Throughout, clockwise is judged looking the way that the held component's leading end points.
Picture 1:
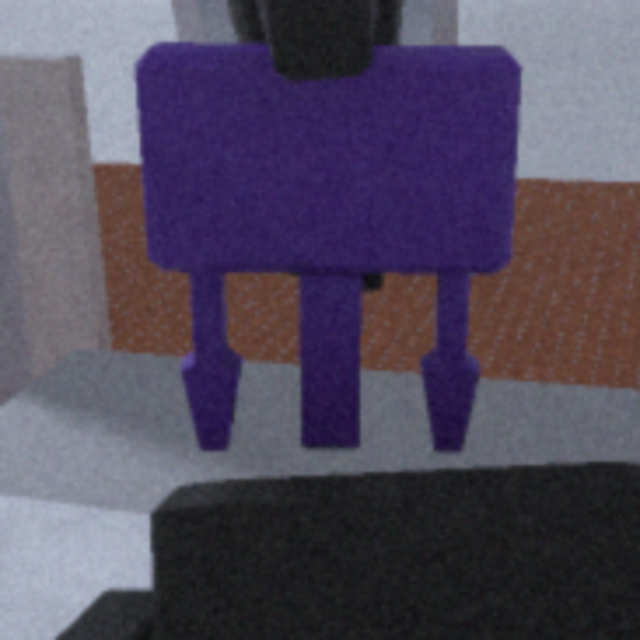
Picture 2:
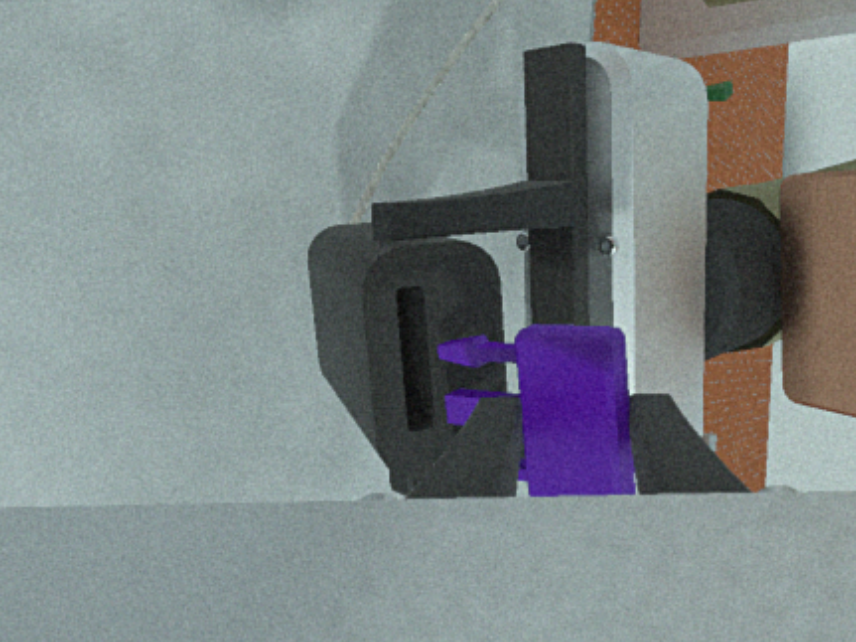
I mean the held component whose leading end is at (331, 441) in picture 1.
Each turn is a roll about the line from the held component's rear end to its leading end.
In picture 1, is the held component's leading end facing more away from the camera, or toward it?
away
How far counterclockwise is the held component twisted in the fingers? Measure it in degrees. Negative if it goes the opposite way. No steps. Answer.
6
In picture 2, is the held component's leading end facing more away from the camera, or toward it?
away
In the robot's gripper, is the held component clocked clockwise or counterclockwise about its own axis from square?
counterclockwise
